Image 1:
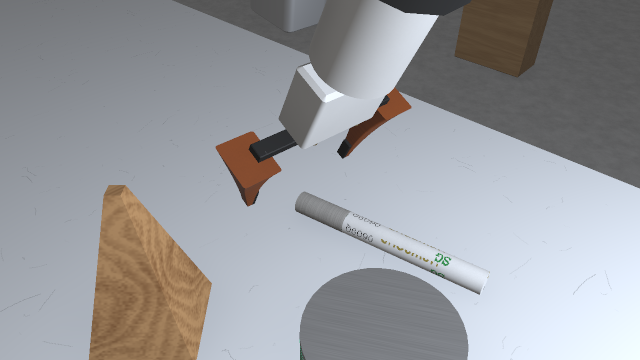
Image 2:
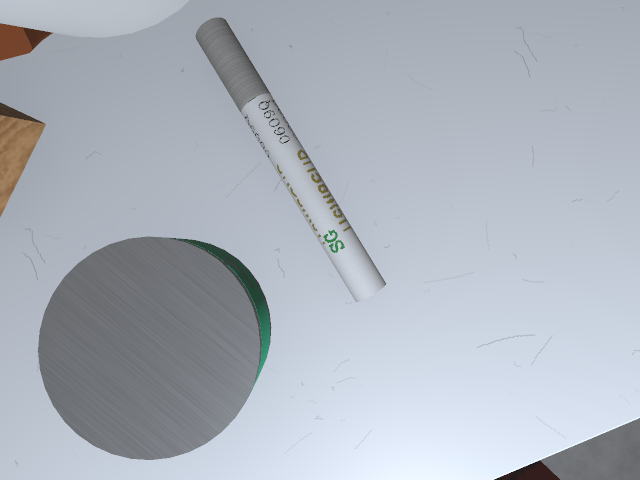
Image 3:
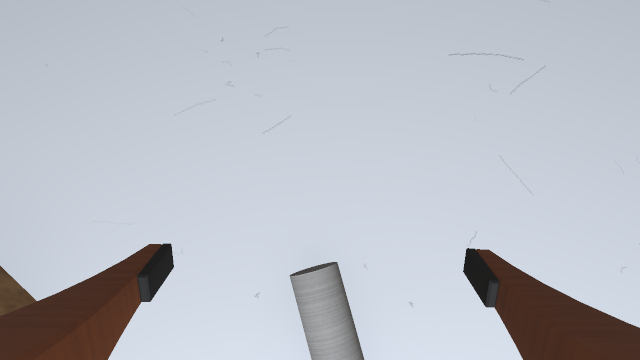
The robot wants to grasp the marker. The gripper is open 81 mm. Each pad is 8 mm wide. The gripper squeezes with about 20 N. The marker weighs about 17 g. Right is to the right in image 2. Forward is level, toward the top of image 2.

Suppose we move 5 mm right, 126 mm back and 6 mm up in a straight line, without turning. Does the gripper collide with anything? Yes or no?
Yes
